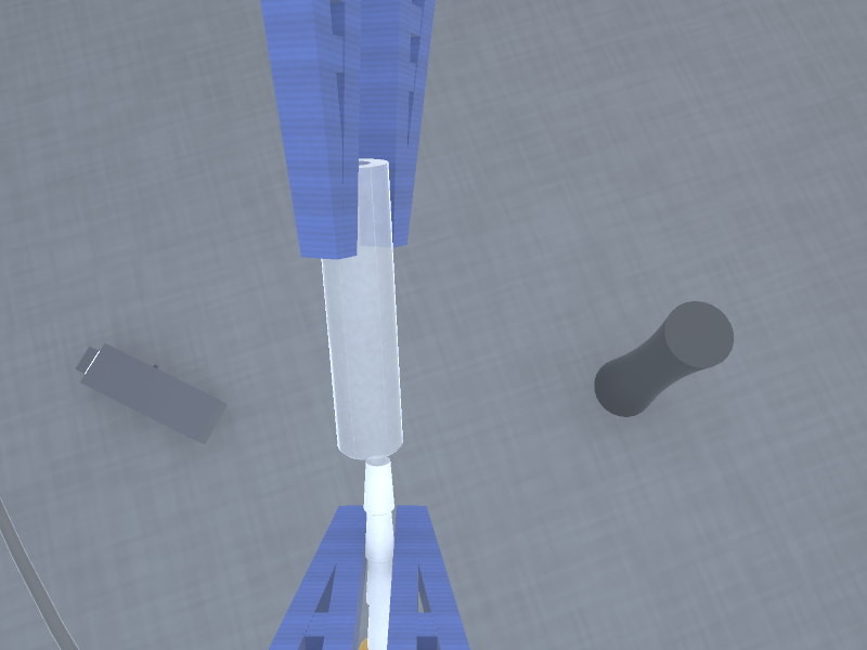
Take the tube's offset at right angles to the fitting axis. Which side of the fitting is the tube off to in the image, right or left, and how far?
Left, 1.0 mm
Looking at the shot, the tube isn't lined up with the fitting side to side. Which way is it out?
Left
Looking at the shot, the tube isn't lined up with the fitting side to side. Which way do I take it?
Right
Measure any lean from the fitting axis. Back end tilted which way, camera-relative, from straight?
Toward the camera.
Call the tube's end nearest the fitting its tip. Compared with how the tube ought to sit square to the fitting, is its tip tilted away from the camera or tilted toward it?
Away from the camera
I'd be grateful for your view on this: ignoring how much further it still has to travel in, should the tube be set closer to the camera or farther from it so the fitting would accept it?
closer
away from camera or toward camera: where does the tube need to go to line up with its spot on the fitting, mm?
toward camera, 0.9 mm
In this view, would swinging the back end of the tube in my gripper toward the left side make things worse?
Yes
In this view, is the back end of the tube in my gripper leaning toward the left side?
Yes
